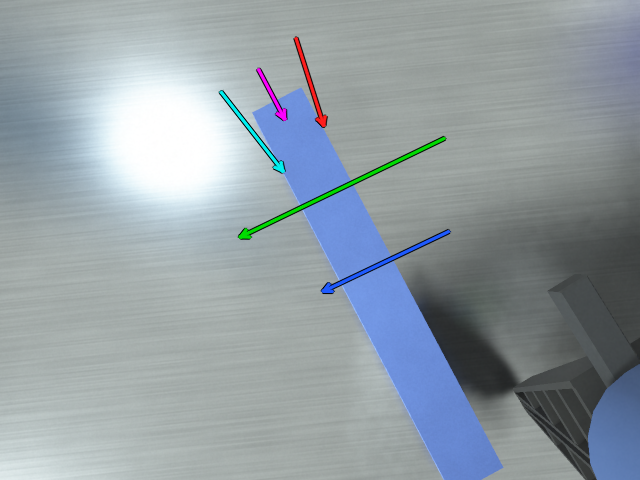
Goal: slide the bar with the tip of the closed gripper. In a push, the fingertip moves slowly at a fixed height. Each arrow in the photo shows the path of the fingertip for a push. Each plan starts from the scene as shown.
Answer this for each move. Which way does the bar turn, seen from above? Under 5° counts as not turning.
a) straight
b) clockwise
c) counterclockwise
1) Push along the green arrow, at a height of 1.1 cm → c
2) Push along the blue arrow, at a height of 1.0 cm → c
